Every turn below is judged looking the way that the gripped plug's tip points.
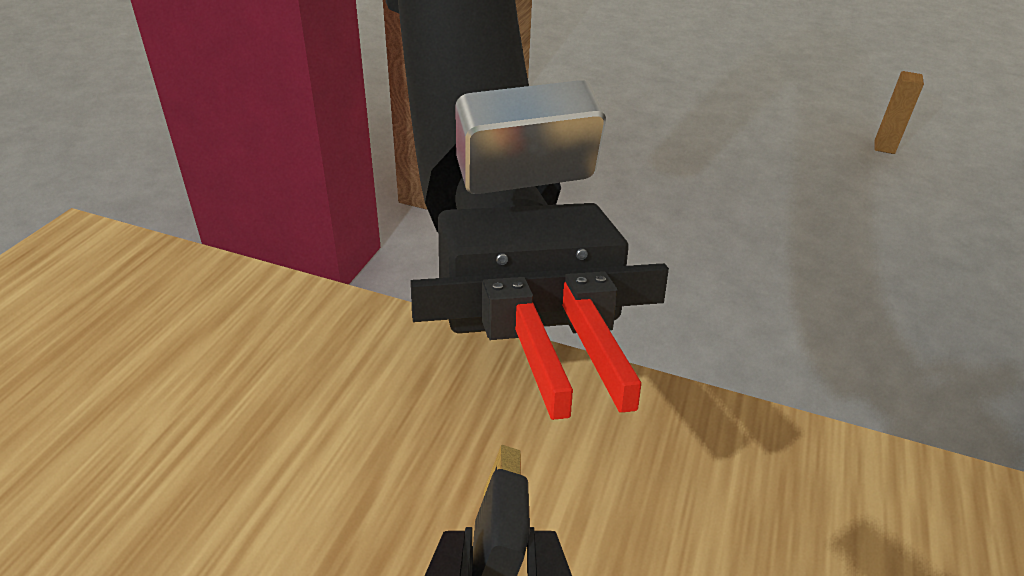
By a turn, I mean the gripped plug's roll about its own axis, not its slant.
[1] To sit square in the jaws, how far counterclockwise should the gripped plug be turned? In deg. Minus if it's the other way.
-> 18.9

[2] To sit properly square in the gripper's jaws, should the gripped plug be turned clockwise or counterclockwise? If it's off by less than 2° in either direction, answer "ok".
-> counterclockwise
